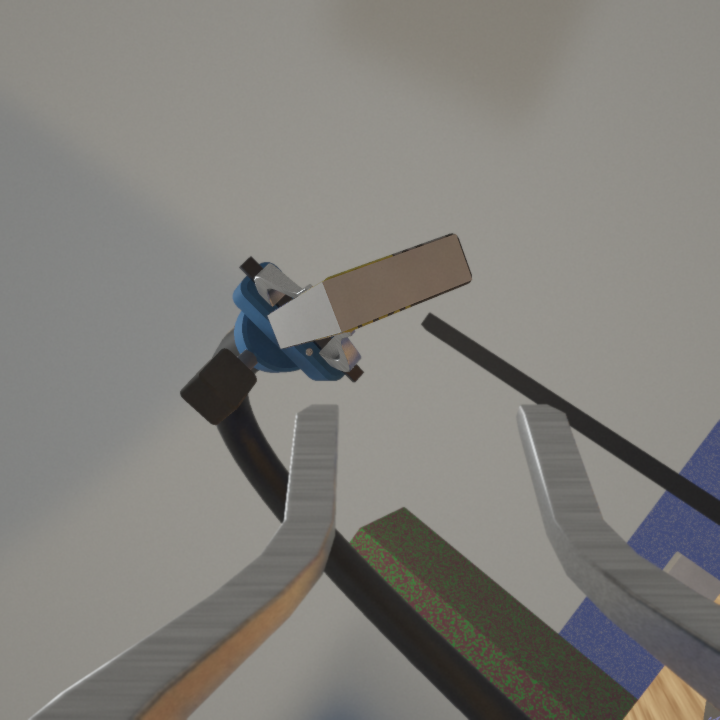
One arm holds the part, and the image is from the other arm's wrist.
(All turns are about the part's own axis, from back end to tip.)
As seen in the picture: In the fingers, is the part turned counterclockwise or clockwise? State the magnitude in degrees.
24 degrees clockwise

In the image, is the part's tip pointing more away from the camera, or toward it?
toward

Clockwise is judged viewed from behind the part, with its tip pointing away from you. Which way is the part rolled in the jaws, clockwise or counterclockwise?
counterclockwise
